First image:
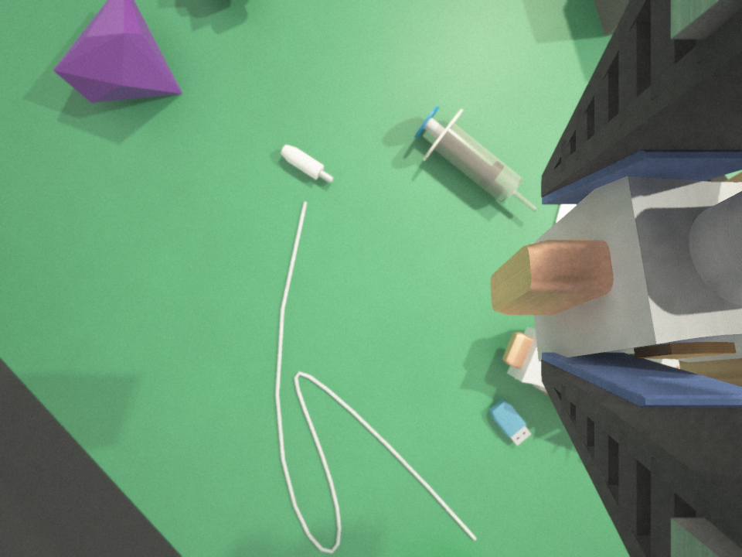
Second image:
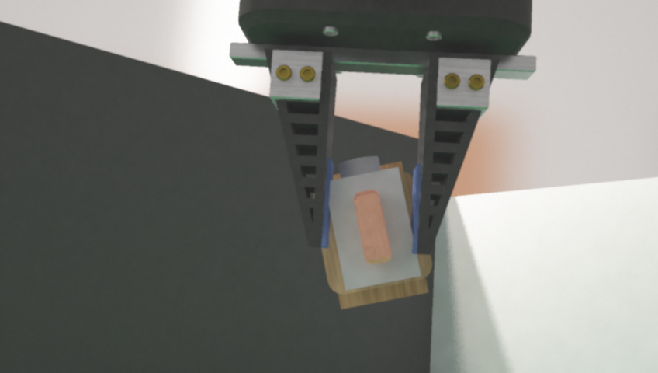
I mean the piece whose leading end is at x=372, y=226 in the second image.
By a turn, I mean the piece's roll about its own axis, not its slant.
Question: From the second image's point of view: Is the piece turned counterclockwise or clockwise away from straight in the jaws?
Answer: counterclockwise
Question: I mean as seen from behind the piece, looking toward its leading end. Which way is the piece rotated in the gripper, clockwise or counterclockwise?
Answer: clockwise
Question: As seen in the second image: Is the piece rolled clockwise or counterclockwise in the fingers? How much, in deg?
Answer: counterclockwise, 14.8°
